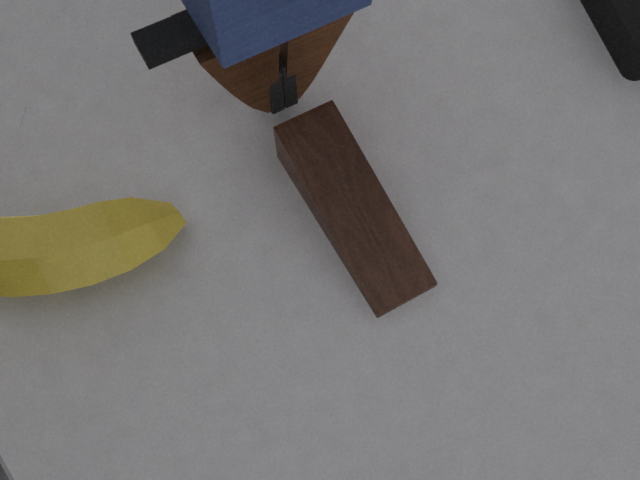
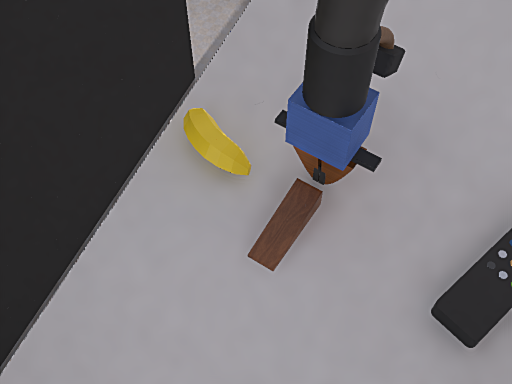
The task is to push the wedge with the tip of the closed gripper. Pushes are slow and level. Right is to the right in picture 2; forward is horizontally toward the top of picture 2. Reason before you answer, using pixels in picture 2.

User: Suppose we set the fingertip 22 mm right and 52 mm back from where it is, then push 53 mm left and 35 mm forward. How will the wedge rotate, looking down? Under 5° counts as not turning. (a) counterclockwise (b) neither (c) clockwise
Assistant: Center of mass: [291, 217]
Path: [348, 225] to [288, 193]
Looking along the push, its line passes 23 mm right of the center of mass.
Pushing on the right turns it counterclockwise.
Answer: a
